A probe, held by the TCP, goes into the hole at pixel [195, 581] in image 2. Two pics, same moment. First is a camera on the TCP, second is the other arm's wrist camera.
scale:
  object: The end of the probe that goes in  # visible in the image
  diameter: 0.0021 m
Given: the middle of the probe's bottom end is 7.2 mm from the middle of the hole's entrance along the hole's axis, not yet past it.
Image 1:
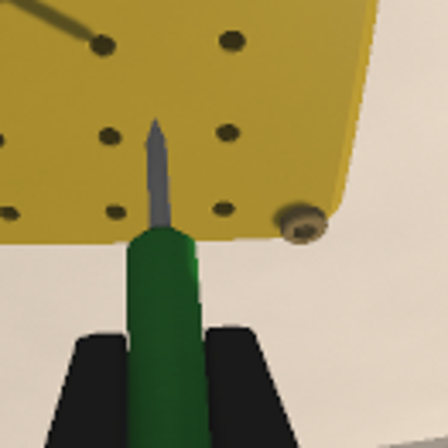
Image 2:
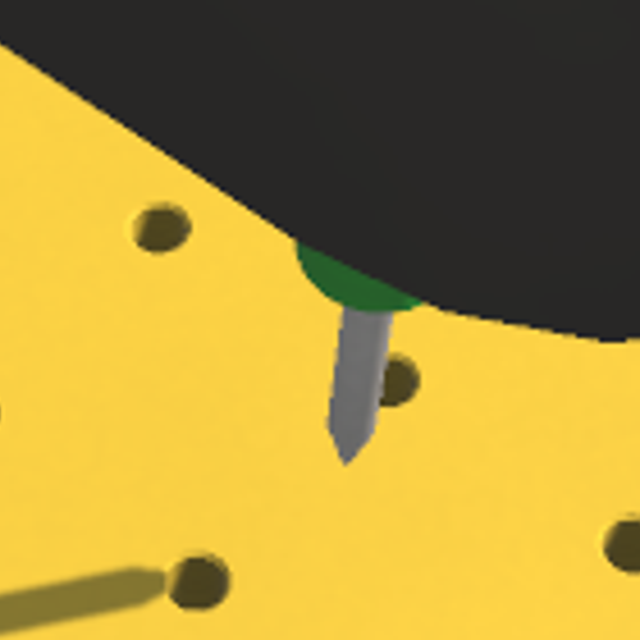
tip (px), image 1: [154, 119]
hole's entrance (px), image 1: [101, 46]
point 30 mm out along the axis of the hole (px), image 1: [90, 280]
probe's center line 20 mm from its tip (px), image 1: [163, 284]
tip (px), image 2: [345, 462]
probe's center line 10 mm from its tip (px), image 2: [364, 334]
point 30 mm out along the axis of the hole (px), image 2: [185, 176]
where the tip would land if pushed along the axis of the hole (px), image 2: [341, 547]
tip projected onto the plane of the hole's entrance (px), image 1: [153, 72]
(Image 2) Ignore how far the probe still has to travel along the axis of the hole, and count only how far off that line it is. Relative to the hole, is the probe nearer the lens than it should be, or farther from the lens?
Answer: Farther
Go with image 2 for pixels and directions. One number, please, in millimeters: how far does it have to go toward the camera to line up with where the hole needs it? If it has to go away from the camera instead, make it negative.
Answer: +1.9 mm
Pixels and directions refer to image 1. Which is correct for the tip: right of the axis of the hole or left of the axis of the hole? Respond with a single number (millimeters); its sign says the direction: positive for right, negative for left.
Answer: 5.7
